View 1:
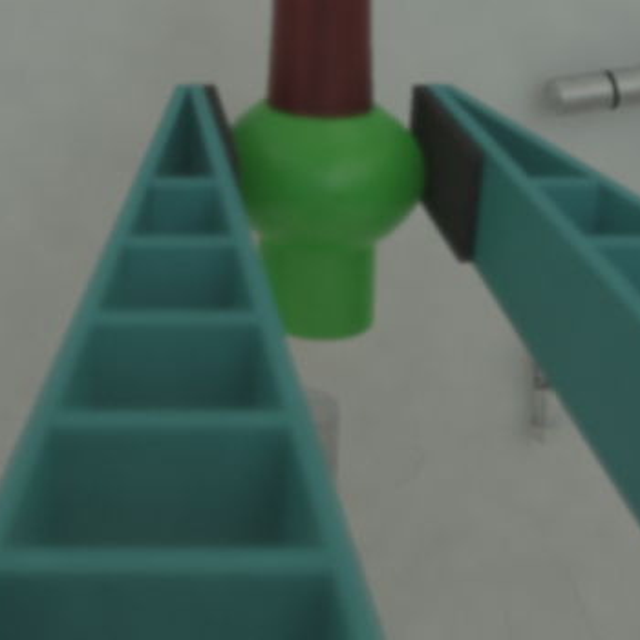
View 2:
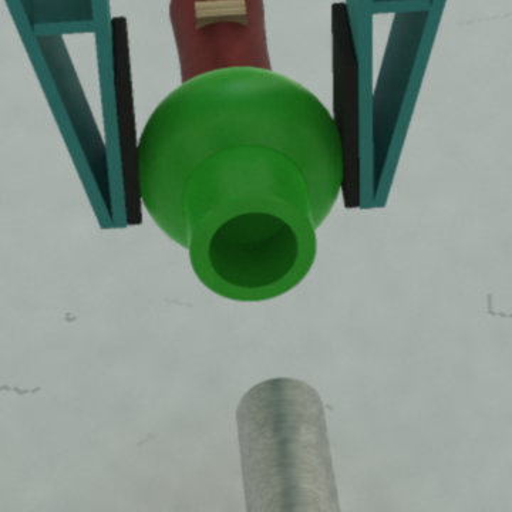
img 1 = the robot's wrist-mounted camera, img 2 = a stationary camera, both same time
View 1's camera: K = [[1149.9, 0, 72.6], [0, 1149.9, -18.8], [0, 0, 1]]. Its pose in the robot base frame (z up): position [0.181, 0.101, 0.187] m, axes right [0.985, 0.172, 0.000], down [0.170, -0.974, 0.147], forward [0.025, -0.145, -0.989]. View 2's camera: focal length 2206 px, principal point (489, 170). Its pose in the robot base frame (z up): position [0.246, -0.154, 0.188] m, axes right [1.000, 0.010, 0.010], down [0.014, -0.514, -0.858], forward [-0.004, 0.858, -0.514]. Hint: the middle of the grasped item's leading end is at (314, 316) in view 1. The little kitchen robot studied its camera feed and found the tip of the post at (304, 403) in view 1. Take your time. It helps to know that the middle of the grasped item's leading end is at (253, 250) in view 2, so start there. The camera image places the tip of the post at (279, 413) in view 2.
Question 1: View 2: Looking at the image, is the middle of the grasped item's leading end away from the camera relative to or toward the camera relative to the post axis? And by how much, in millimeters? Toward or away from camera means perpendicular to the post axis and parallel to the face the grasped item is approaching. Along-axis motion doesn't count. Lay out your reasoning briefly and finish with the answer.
View 2: leading end at (253, 250), post at (279, 413)
View 1: leading end at (314, 316), post at (304, 403)
Let g be the gap along the axis, d the offset away from view 2's camera, and s the offset to the right in view 2
s ≈ -0.5 mm
In view 2 it looks 17.8 mm out along the axis: 0.6 g - 0.8 d = 17.8
In view 1 it looks 10.0 mm out along the axis: 0.88 g + 0.47 d + 0.07 s = 10.0
Solving: g = 16.6 mm, d = -9.8 mm
=> toward, 9.8 mm

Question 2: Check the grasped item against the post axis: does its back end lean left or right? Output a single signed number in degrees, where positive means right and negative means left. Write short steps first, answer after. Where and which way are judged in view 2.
Leading end at (253, 250)
50 mm back along its center line: (221, 39)
If it were straight, that would be at (225, 39)
The difference has a component of 4.6 px left
At about 7.87 px/mm, that's 4.6 / 7.87 = 0.6 mm
Its back end leans asin(0.6 / 50) = 1° that way, so its leading end points right
=> -1
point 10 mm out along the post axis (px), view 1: (306, 331)
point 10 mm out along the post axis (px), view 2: (272, 357)
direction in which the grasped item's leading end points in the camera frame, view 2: [0.17, 0.51, -0.84]
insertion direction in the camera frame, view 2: [0.16, 0.51, -0.85]
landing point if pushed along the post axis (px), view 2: (265, 337)
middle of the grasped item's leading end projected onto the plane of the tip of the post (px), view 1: (310, 444)

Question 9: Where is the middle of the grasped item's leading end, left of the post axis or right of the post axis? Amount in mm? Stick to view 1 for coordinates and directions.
right, 1.0 mm
